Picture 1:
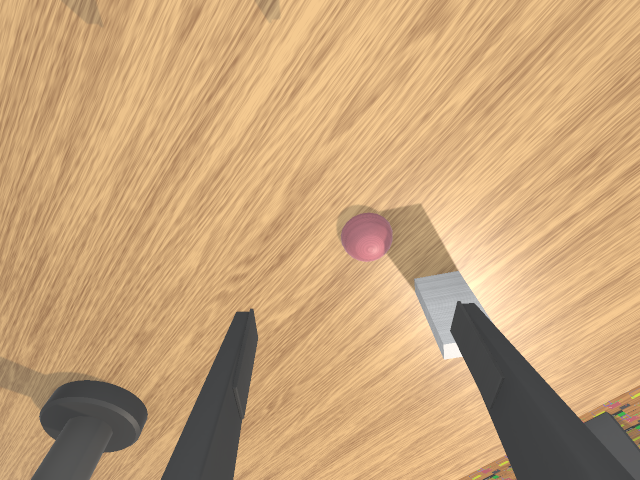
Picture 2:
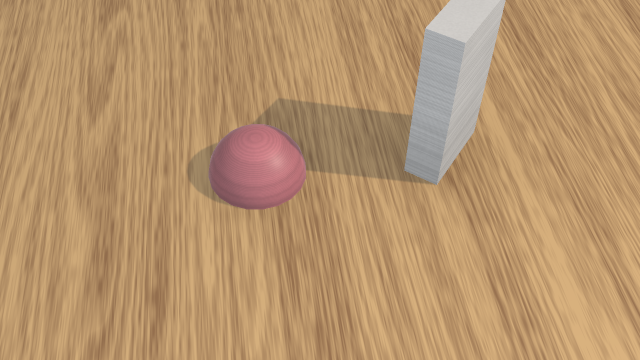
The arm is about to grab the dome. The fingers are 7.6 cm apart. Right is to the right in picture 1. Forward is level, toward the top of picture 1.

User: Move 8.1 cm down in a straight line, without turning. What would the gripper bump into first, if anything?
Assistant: Nothing
